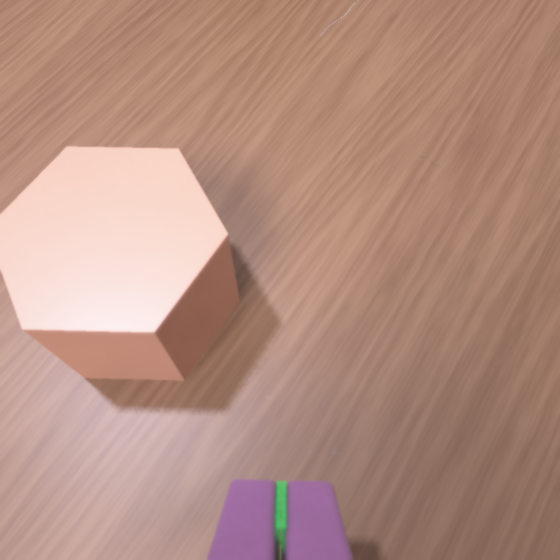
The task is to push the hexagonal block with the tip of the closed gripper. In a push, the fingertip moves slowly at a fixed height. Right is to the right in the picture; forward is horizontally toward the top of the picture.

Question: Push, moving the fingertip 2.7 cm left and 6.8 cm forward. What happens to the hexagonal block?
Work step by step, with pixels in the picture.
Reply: The push goes from (281, 514) to (180, 236).
In the picture, it goes mostly up.
The center of mass is at (128, 269). Projected to the push's height, it's at (112, 241).
The push's line passes right of the center of mass.
Pushing up, right of the center of mass, turns it counterclockwise.
Answer: It slides, and turns counterclockwise by about 25° (seen from above).

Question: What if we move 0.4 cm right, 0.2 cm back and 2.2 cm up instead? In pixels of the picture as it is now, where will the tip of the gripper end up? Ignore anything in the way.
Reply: (301, 521)

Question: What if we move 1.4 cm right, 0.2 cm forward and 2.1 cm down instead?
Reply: (336, 508)

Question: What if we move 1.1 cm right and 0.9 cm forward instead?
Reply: (332, 469)
